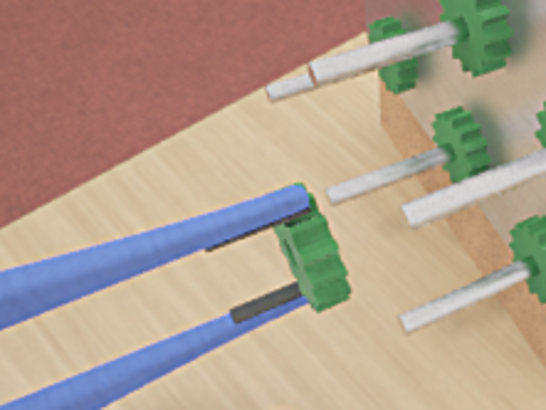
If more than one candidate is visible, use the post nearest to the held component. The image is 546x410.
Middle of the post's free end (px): [403, 219]
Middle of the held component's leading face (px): [324, 240]
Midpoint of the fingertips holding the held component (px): [314, 245]
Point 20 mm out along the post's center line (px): [334, 247]
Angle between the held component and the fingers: 0°
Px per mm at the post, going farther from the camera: 1.1
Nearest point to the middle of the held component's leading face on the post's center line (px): [328, 249]
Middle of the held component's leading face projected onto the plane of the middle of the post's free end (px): [398, 211]
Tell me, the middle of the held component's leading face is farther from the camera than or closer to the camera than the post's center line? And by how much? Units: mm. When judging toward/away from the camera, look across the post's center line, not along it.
Unclear from this view: somewhere between 0 mm and 10 mm farther. A closer look or another angle would help.
